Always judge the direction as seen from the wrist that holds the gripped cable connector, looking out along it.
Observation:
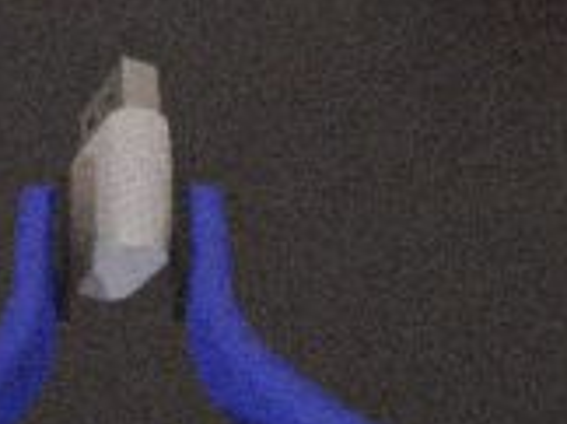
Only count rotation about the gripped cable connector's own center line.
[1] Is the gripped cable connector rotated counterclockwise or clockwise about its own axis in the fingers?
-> Clockwise

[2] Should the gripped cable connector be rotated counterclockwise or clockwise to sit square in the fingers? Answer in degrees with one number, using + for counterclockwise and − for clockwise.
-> 26
